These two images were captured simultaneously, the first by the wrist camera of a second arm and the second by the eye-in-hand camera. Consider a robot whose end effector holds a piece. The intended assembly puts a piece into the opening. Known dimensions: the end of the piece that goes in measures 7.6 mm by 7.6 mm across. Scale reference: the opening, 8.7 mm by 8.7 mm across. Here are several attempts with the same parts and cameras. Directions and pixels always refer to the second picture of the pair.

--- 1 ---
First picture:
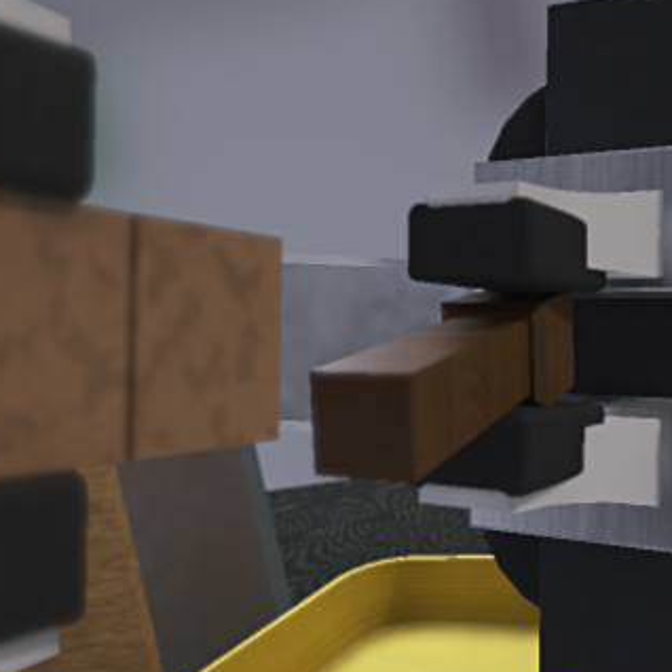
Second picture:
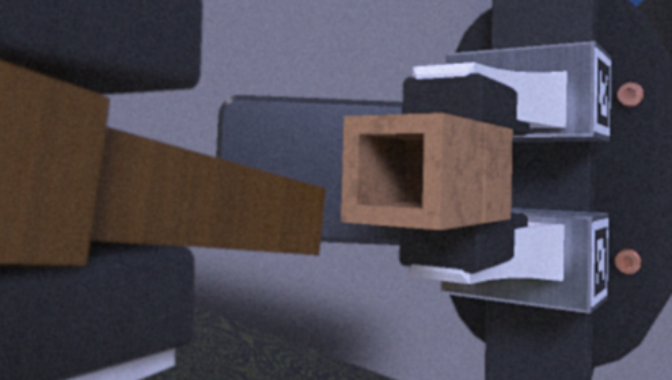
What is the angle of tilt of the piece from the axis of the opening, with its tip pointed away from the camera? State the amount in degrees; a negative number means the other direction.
7

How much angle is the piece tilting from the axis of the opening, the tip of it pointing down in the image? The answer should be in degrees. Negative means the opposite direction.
7

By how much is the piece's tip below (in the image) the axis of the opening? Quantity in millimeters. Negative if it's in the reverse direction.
5.4
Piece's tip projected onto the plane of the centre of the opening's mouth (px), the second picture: [328, 216]

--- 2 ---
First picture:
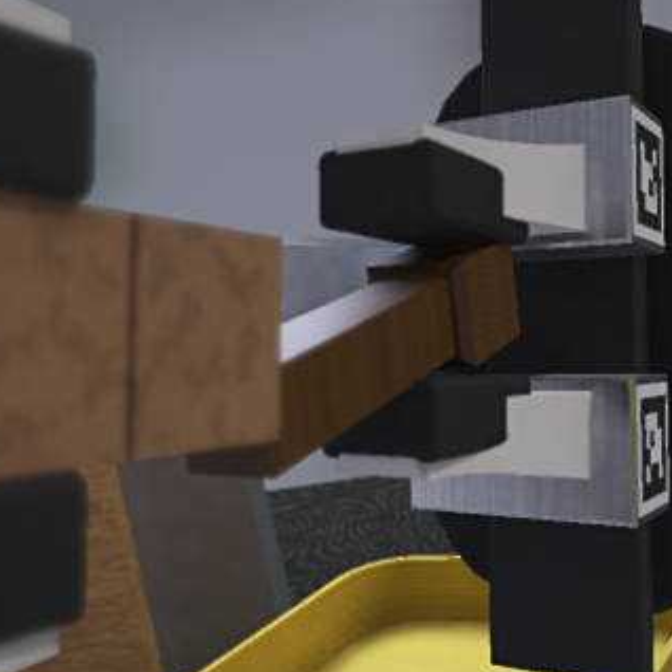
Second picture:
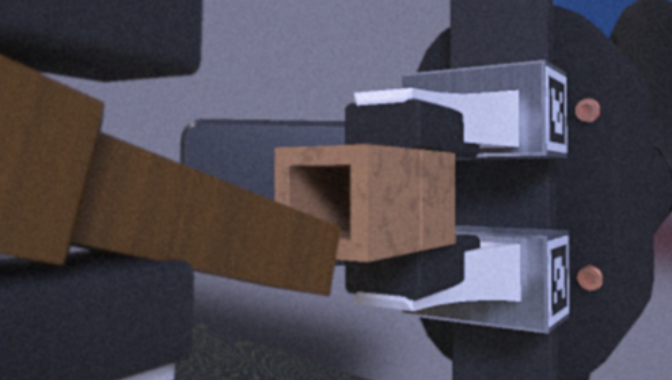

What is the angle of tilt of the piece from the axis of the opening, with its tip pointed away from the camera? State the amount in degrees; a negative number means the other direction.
3

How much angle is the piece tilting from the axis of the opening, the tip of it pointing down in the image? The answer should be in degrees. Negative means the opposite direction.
14

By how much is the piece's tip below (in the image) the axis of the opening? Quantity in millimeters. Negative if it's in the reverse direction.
6.3
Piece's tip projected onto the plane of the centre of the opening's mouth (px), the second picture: [321, 255]

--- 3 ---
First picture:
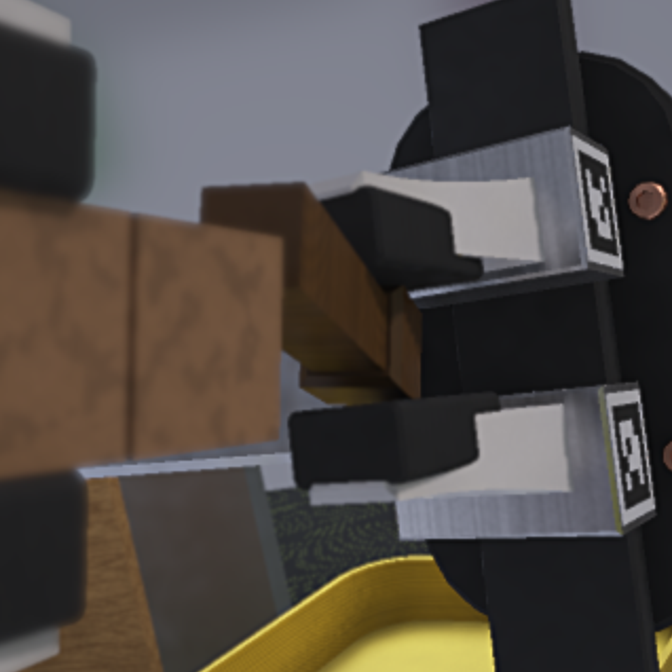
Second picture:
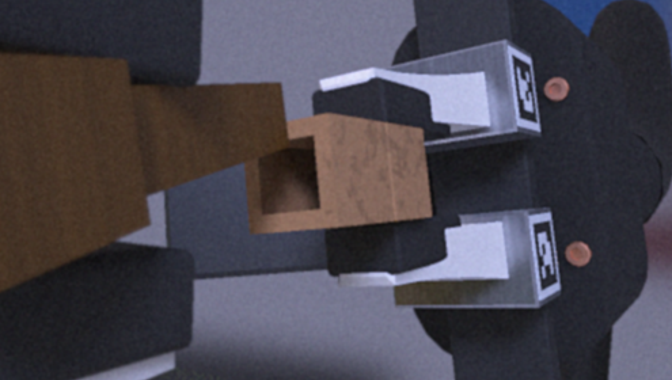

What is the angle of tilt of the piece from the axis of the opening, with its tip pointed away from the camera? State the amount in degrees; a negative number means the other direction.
19

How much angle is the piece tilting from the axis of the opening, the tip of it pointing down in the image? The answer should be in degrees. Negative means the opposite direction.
-8

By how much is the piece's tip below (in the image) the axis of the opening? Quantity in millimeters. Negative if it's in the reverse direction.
-6.6
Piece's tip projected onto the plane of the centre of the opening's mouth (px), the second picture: [269, 119]

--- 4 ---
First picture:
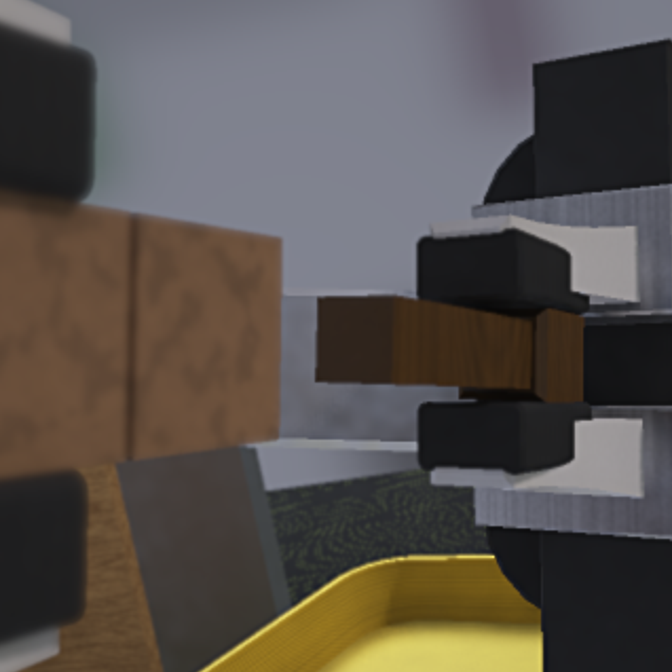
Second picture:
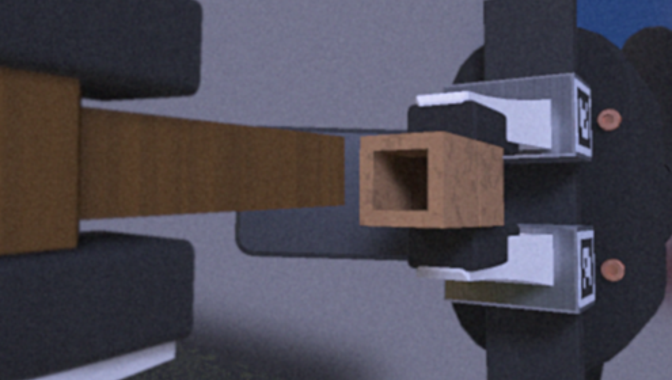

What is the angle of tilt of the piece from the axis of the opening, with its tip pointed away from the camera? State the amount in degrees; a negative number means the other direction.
0

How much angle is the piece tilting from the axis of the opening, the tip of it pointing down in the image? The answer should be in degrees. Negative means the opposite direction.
-2

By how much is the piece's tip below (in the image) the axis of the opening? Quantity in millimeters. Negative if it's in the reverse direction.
0.0
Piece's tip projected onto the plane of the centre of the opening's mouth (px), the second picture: [400, 179]
